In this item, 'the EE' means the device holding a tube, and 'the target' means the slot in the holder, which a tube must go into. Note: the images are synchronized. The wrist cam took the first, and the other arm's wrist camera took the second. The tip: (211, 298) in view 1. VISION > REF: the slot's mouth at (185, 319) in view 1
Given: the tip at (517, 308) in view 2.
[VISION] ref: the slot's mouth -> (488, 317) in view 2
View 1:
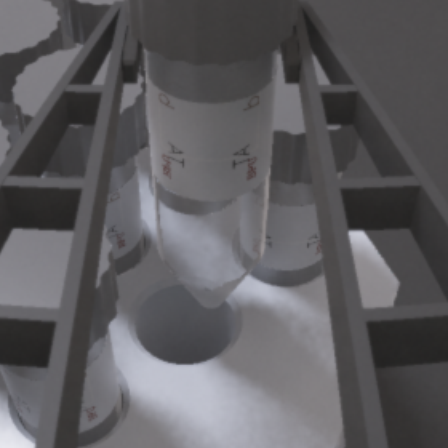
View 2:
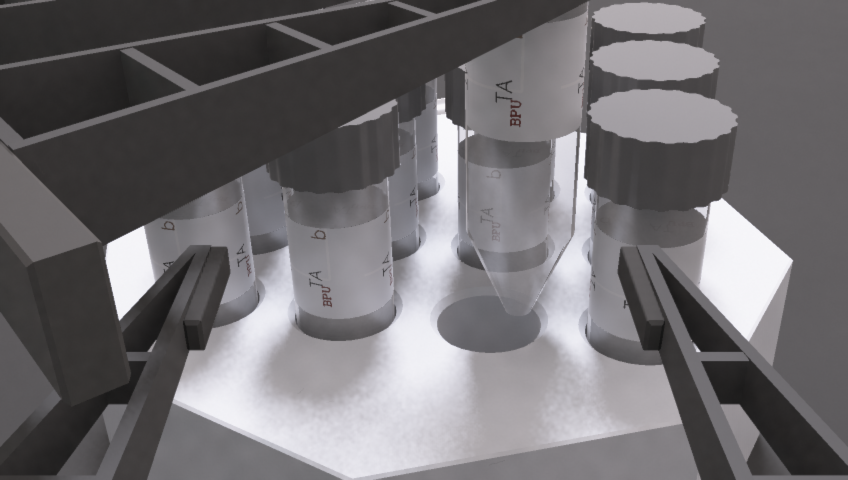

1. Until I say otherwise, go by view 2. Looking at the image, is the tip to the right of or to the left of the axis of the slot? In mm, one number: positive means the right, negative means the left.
+6.9
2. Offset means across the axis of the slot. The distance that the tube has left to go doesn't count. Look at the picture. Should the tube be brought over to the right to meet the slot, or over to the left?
left
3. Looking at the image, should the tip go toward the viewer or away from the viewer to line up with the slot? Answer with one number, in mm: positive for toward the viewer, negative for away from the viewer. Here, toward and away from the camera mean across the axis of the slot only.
-2.4
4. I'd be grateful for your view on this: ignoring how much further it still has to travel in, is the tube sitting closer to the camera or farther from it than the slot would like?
closer
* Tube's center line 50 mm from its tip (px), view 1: (211, 150)
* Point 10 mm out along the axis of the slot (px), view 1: (184, 296)
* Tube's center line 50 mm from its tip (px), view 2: (523, 109)
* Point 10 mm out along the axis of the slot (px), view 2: (489, 282)
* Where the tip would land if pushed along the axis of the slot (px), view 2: (517, 324)
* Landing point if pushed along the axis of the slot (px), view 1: (211, 308)
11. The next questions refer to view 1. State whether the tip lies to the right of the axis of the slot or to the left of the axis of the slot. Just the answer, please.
Right
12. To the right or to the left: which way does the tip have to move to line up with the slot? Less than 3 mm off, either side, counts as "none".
Left
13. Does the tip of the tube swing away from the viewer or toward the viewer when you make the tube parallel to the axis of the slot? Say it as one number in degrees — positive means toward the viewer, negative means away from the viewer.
0
